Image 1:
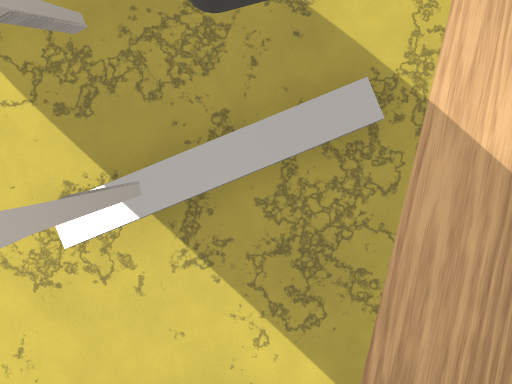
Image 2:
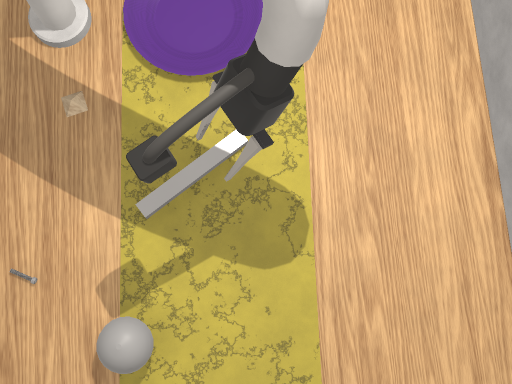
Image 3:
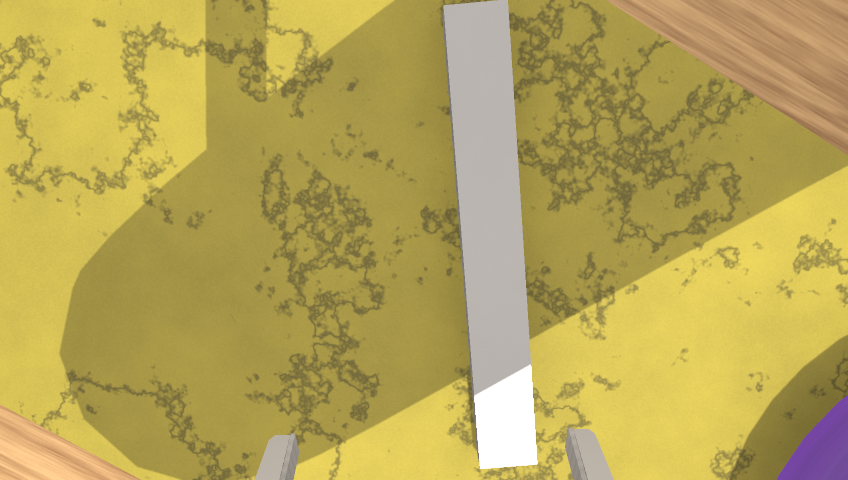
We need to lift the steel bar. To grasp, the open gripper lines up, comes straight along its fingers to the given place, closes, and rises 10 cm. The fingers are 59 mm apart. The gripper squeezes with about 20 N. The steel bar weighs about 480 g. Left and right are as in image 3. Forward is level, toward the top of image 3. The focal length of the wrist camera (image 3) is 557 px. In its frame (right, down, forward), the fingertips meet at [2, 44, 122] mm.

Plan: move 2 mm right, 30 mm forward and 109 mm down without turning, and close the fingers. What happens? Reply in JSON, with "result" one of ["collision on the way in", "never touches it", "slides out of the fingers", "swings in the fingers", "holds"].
{"result": "collision on the way in"}
